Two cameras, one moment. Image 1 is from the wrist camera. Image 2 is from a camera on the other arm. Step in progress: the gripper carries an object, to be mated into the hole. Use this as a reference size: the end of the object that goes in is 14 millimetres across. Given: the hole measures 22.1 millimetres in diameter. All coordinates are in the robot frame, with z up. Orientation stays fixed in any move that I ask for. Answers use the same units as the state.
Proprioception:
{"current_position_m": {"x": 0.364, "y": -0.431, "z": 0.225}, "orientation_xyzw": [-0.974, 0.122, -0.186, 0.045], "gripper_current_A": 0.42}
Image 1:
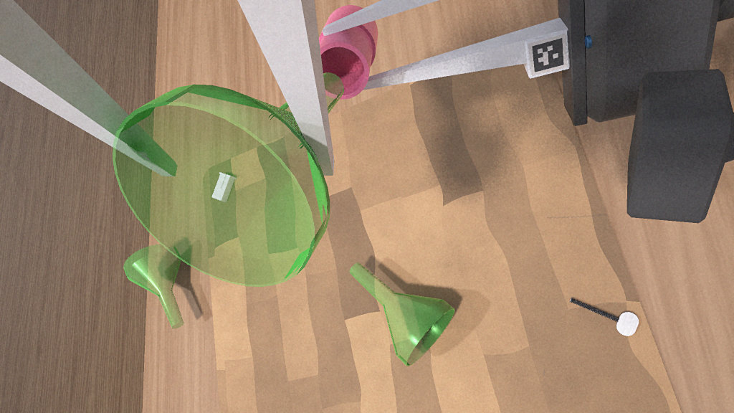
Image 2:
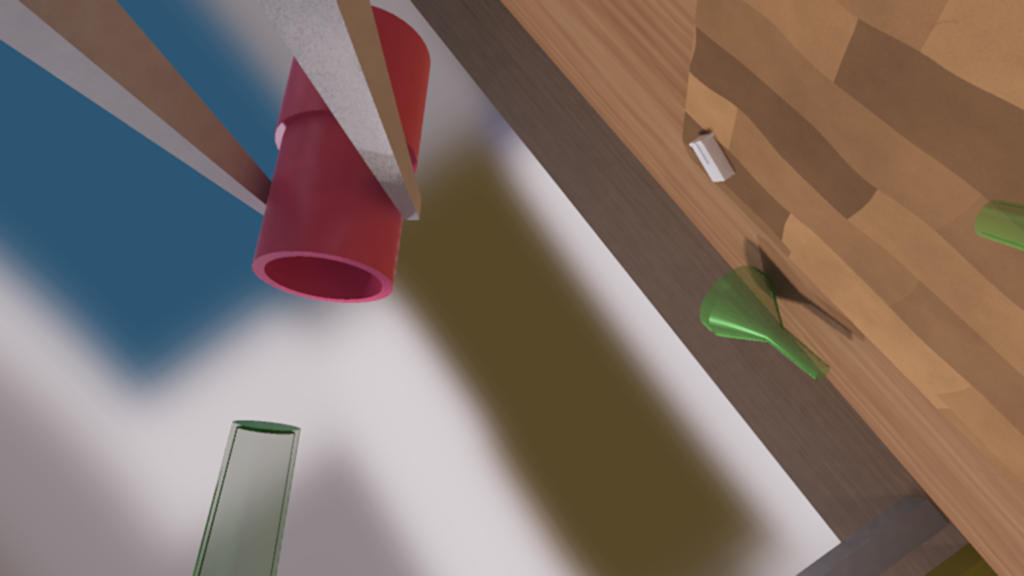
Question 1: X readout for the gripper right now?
0.364
